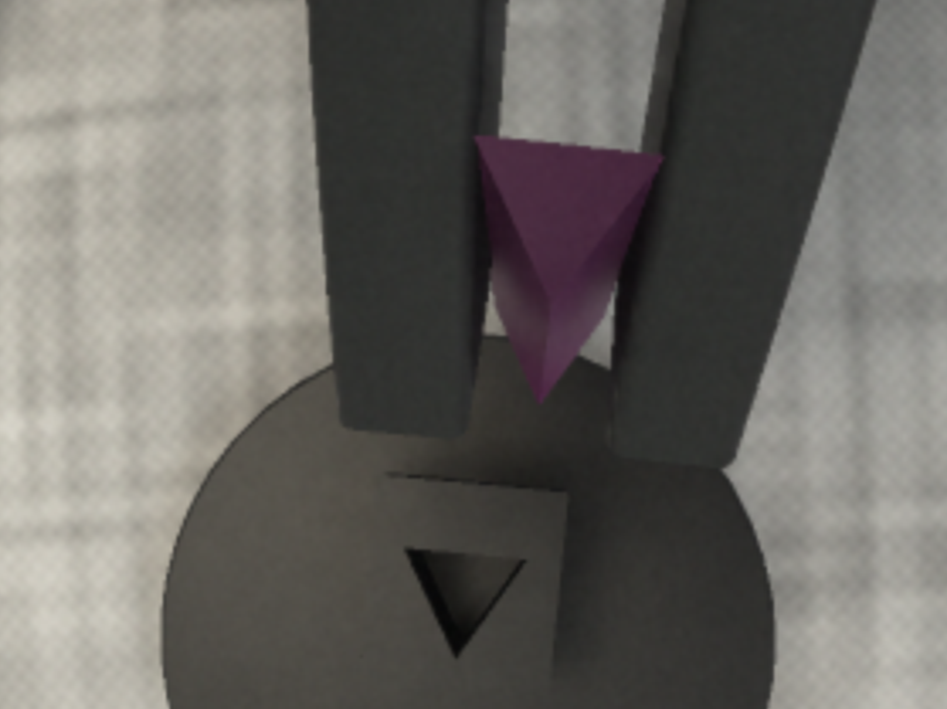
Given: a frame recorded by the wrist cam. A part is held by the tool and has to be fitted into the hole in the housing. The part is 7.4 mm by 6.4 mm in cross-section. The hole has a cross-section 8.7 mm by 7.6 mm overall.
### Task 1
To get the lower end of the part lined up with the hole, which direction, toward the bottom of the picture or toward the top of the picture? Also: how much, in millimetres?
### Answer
Down, 16.9 mm

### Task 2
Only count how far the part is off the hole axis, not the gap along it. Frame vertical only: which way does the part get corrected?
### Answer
Toward the bottom

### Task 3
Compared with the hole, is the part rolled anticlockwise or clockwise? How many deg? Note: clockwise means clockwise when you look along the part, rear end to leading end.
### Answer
0°

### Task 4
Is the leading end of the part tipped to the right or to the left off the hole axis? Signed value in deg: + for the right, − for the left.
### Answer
-1

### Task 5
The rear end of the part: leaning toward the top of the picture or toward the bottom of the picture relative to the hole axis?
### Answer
Up

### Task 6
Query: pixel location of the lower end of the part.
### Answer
[545, 343]

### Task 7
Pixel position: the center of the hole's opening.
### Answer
[462, 589]

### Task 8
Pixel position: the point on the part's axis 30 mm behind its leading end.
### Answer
[558, 234]

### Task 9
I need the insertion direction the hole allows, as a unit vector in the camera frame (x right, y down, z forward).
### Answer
[-0.04, -0.11, 0.99]

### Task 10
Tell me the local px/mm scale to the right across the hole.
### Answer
14.3

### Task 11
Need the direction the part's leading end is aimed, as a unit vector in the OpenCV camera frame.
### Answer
[-0.05, -0.05, 1.00]

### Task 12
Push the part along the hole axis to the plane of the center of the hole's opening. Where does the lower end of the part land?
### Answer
[545, 346]

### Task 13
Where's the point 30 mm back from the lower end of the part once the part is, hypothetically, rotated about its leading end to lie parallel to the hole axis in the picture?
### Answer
[552, 272]

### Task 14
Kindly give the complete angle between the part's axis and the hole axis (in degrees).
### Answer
3°
